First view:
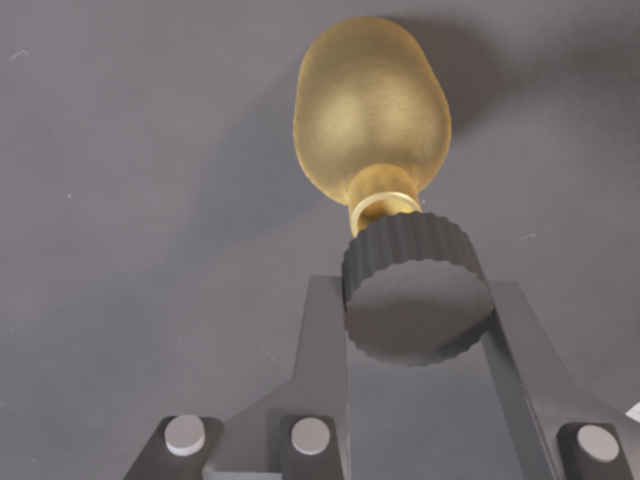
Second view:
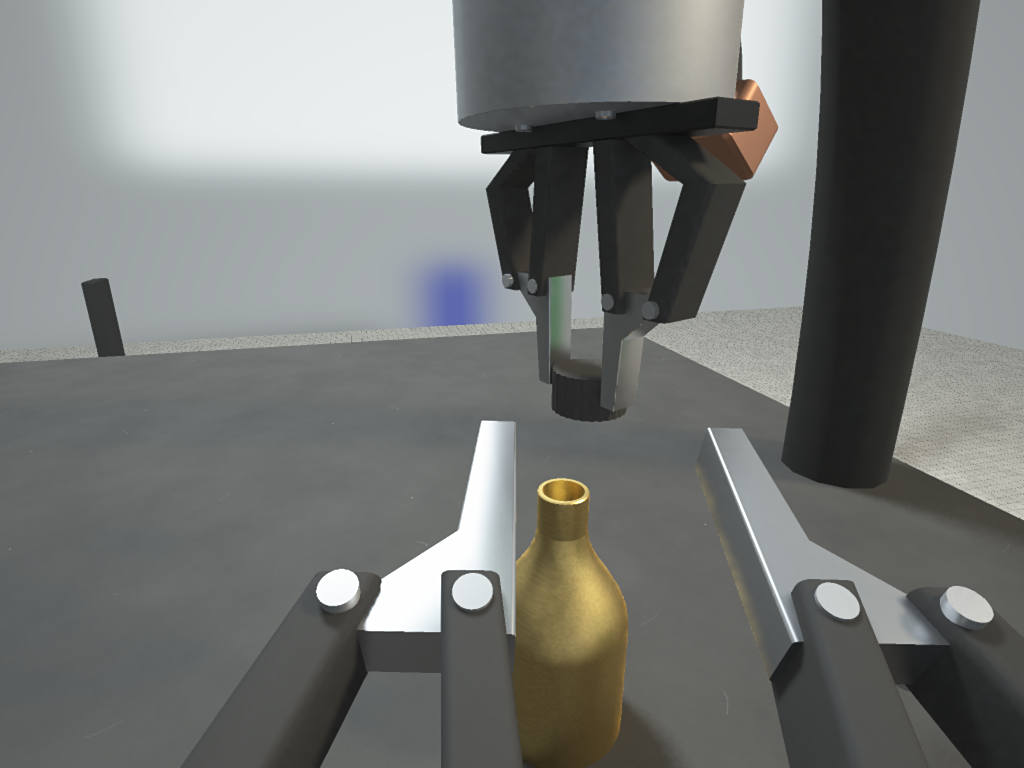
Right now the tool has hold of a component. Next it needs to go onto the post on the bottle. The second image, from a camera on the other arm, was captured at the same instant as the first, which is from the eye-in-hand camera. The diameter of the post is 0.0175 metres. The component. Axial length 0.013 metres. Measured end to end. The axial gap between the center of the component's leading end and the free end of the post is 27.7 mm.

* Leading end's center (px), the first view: (407, 266)
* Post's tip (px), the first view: (386, 224)
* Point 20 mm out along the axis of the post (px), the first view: (395, 278)
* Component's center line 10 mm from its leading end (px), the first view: (415, 303)
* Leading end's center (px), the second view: (588, 407)
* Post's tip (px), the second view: (563, 490)
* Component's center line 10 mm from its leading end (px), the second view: (590, 379)
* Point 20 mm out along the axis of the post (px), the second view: (565, 435)
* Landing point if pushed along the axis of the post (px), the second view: (585, 482)
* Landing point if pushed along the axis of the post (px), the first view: (392, 190)
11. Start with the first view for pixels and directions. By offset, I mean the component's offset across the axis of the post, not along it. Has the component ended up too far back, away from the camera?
No
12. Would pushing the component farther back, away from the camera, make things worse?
No
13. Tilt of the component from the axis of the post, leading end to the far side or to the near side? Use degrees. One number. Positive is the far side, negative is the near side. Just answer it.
0
